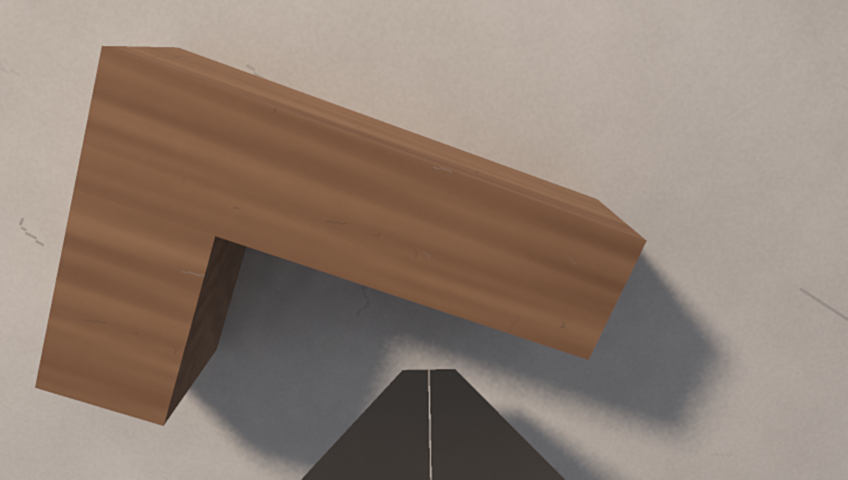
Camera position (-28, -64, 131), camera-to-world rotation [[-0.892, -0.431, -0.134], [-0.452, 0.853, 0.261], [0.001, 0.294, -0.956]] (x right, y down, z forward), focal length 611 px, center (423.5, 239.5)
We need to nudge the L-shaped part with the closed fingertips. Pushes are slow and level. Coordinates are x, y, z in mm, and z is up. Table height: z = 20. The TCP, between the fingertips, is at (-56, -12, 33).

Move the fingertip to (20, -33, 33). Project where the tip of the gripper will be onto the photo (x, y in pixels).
(59, 92)

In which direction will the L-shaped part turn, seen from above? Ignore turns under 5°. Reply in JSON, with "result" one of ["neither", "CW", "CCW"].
{"result": "CW"}
